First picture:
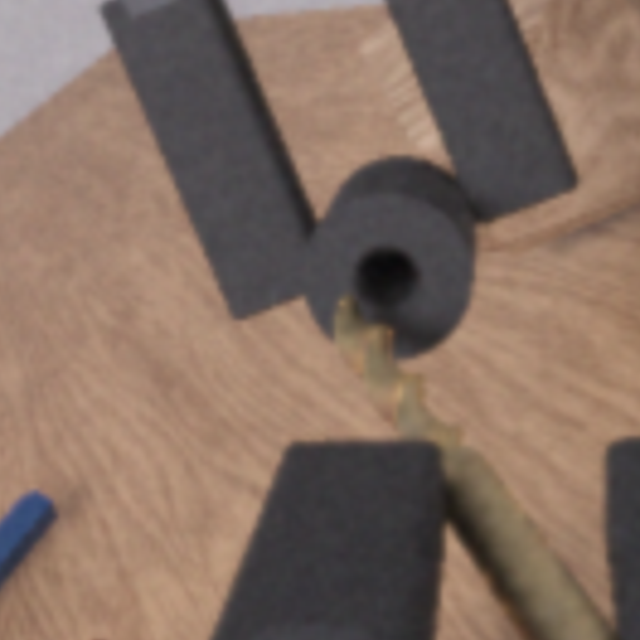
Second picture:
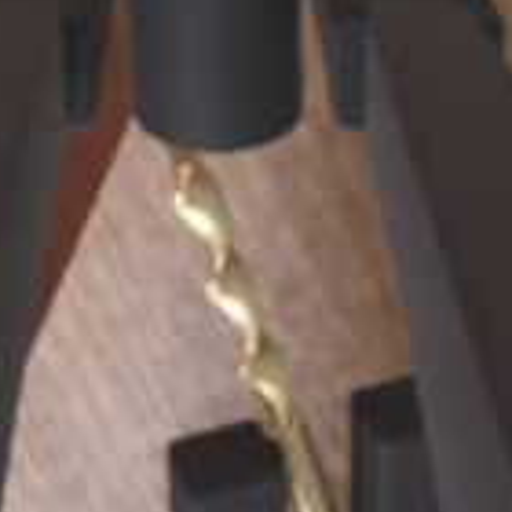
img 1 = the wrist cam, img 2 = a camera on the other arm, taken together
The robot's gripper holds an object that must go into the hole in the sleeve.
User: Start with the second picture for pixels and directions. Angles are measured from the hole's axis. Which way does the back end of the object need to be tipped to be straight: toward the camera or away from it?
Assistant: The back end needs to be tipped toward the camera.
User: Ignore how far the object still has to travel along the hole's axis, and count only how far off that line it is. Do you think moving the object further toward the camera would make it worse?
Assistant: No
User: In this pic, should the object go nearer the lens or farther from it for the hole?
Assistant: Nearer
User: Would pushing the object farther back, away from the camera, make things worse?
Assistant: Yes
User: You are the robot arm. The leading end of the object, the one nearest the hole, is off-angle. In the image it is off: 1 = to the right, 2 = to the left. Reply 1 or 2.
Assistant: 2
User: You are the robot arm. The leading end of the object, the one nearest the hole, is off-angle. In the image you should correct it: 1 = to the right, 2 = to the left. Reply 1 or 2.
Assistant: 1
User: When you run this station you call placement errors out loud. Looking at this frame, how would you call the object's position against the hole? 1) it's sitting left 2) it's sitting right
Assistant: 1
